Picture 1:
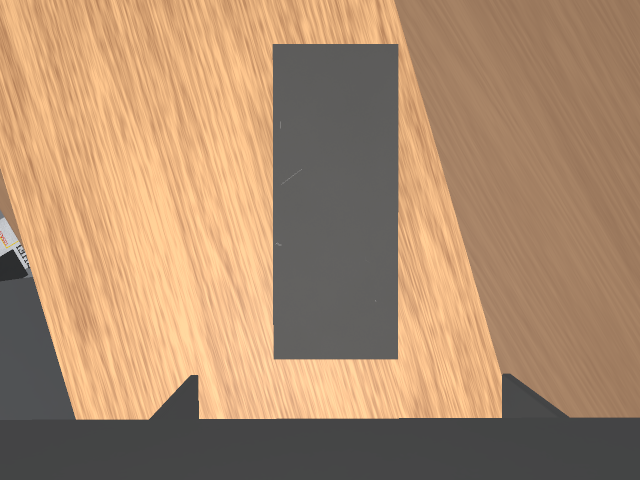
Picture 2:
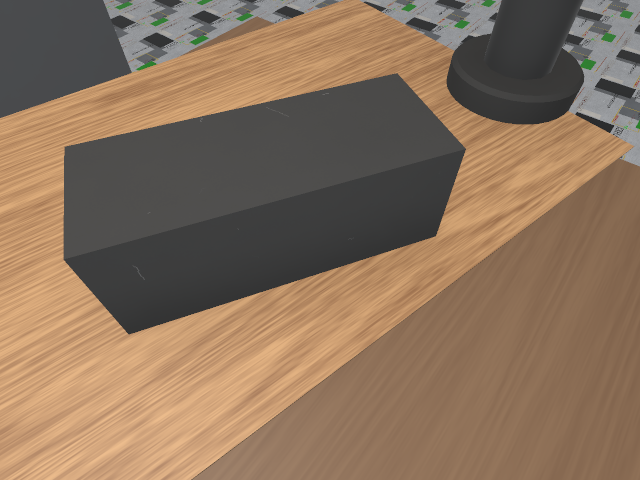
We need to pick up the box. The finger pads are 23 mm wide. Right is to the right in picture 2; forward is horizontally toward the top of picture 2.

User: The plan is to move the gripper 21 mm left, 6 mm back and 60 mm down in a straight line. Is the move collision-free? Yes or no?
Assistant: Yes
